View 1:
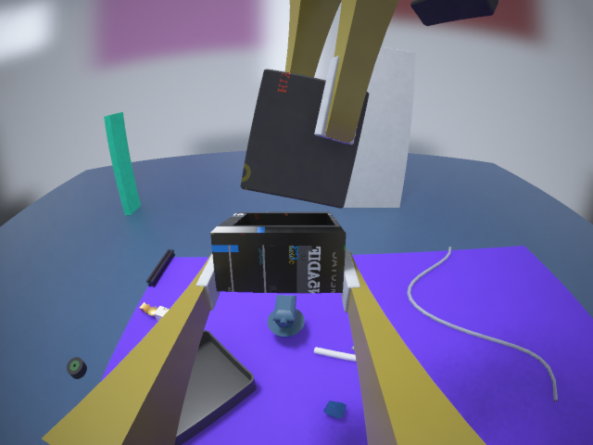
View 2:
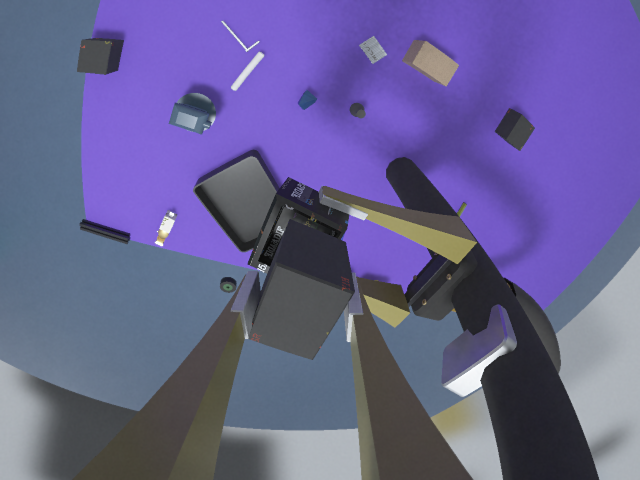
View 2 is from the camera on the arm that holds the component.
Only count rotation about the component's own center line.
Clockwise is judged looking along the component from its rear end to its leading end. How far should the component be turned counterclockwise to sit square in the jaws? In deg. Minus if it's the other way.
23
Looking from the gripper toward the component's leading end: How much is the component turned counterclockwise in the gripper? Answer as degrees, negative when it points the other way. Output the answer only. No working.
-23
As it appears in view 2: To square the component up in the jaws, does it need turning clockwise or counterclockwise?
counterclockwise
